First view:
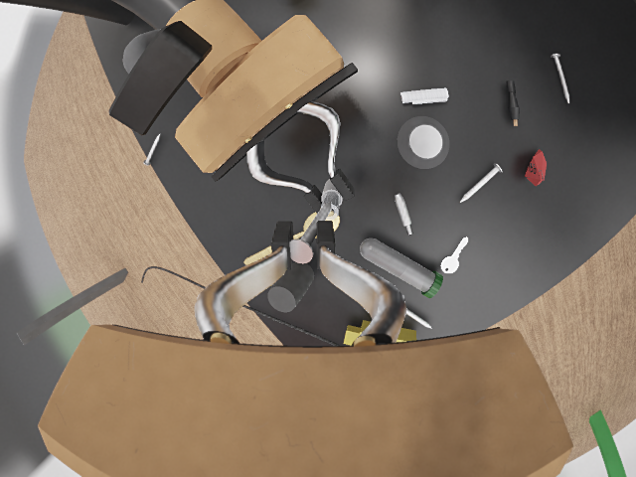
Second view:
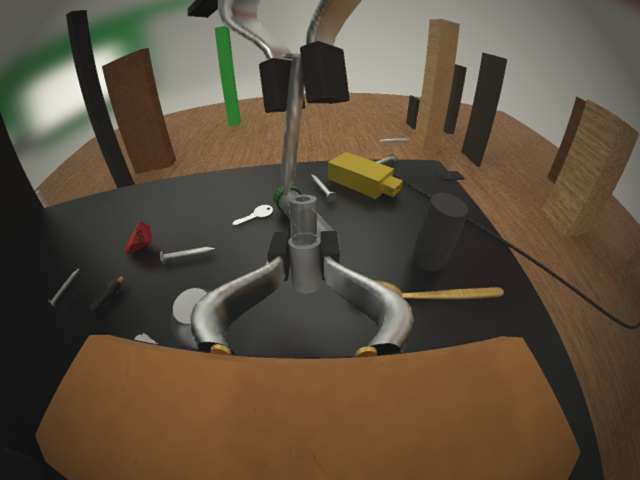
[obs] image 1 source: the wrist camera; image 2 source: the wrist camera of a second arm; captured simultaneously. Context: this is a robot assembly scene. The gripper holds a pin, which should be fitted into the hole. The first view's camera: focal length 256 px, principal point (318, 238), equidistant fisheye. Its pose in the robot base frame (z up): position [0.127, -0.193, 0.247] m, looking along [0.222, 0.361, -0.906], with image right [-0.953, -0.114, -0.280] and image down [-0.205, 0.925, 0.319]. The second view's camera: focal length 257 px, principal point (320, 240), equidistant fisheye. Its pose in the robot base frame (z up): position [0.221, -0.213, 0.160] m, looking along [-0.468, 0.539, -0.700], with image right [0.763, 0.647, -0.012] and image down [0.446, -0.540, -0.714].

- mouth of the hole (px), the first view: (329, 212)
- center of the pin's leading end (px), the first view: (330, 202)
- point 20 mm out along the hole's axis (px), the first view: (326, 228)
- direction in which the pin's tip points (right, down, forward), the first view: [0.29, -0.52, 0.80]
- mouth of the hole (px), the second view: (302, 199)
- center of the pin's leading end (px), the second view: (286, 195)
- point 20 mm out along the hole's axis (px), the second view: (300, 151)
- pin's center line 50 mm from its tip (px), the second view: (299, 62)
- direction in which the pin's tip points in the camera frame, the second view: [-0.13, 0.82, 0.56]
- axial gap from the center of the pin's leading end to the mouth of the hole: 3.9 mm
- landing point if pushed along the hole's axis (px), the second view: (287, 204)
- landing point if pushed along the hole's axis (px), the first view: (331, 199)
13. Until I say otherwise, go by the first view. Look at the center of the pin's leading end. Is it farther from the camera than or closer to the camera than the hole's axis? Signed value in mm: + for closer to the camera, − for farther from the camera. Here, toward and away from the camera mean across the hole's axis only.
8.6
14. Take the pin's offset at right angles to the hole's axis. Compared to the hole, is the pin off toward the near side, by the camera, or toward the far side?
Toward the near side, 8.6 mm.
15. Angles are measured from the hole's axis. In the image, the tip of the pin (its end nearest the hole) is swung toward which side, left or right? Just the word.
right
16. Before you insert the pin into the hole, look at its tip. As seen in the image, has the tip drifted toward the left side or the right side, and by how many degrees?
The right side, 10 degrees
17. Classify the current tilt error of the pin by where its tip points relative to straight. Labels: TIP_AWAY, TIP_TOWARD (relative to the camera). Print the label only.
TIP_TOWARD
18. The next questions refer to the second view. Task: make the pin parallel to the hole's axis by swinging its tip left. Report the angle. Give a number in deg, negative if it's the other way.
-7
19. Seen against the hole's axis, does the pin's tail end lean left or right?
right
